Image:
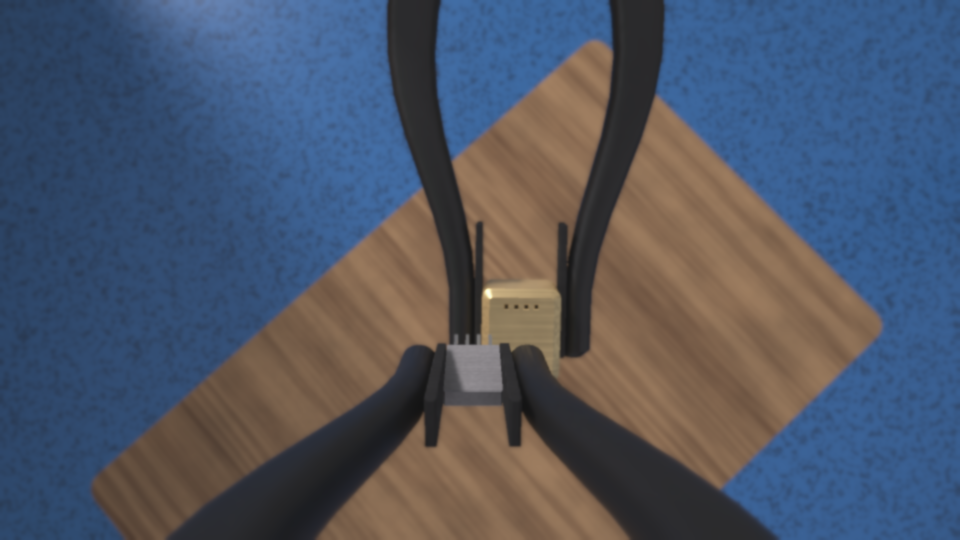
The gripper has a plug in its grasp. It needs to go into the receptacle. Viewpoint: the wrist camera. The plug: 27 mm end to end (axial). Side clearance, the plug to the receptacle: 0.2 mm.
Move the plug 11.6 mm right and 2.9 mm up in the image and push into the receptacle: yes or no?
No. Swing the plug's back end 2.1° left and 12.0° up in the image, pivoting on its tip. Then make that move, and push it straight in.
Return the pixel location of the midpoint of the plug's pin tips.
(473, 335)
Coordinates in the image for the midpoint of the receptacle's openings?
(521, 307)
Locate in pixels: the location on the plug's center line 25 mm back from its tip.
(473, 394)
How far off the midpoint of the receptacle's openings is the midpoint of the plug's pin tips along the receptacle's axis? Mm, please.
Can't tell exactly when looking along the axis: about 14 to 32 mm. A look from the side would help.
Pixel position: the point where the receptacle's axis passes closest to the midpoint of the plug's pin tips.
(524, 323)
